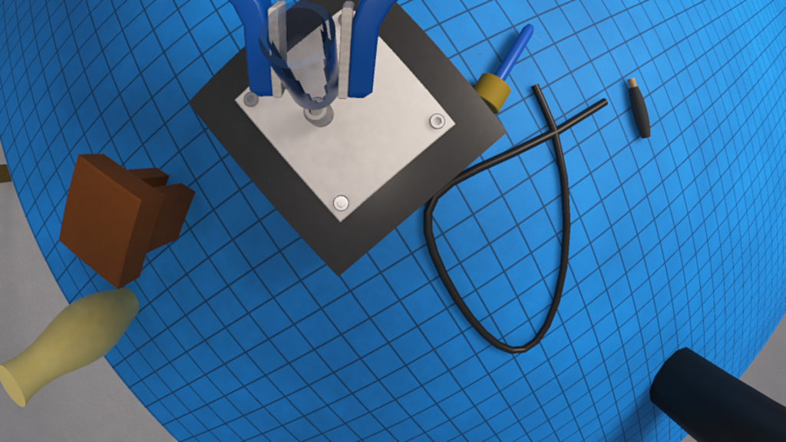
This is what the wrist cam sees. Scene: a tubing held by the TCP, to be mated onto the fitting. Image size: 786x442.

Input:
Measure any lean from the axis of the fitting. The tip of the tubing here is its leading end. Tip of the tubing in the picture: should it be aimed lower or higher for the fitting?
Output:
higher

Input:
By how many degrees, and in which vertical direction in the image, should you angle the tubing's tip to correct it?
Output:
4° up

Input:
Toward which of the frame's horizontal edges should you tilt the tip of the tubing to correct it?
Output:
Toward the top edge

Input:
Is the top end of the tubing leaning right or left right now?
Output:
Right

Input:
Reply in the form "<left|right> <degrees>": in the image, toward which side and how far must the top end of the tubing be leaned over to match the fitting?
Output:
left 3

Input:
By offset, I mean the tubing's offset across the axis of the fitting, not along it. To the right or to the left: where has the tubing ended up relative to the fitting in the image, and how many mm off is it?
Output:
To the right, 4.1 mm

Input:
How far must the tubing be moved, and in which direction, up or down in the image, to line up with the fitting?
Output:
1.3 mm down

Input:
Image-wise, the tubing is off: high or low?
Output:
High
